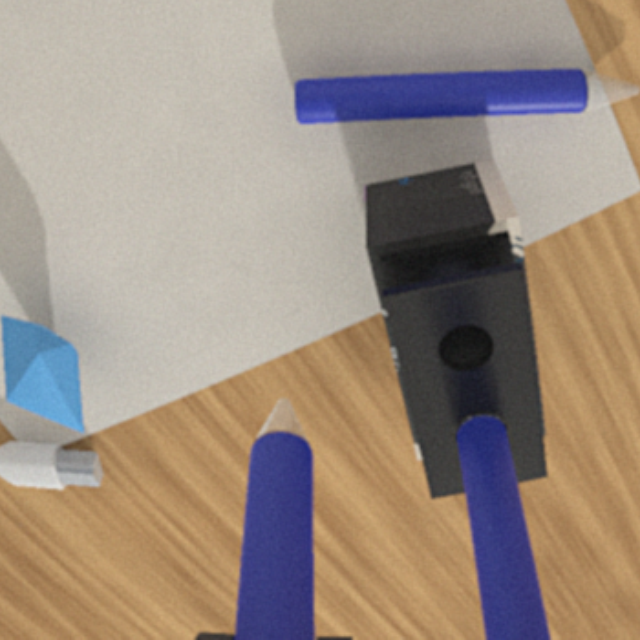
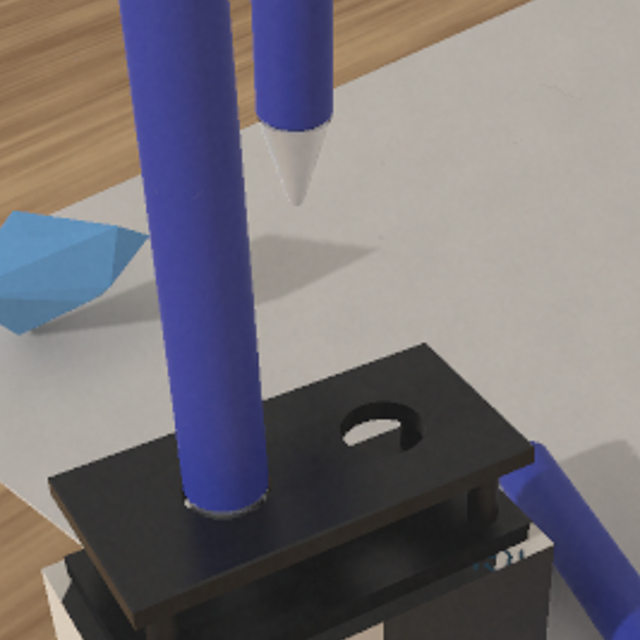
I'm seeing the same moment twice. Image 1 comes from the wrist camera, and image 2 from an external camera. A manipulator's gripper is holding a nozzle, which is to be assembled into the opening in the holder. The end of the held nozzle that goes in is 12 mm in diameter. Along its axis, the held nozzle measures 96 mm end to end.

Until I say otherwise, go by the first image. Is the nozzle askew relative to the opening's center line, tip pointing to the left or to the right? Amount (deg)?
3 degrees left
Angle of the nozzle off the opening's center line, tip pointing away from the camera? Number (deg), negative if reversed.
1
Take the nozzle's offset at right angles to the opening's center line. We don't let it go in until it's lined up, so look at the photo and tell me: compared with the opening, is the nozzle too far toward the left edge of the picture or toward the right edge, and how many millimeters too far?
Toward the left edge, 41.2 mm
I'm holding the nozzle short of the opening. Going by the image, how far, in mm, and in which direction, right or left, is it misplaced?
41.2 mm, left
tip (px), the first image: (284, 402)
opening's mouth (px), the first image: (466, 348)
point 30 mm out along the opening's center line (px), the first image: (482, 431)
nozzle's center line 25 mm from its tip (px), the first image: (280, 480)
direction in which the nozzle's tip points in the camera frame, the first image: [-0.04, -0.39, 0.92]
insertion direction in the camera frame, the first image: [0.01, -0.40, 0.92]
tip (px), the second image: (296, 201)
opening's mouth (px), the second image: (382, 428)
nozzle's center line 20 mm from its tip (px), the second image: (294, 96)
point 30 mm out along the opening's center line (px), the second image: (380, 266)
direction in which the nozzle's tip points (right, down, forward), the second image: [-0.07, 0.76, 0.65]
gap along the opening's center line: 17.9 mm
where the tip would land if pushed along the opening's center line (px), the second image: (301, 290)
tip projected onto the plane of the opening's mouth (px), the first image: (290, 354)
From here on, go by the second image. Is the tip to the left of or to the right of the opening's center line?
left
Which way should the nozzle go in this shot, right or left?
It should go right.
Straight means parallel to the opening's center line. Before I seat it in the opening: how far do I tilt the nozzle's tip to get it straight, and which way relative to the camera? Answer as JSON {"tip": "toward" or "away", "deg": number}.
{"tip": "toward", "deg": 3}
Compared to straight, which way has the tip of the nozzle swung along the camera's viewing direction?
Away from the camera
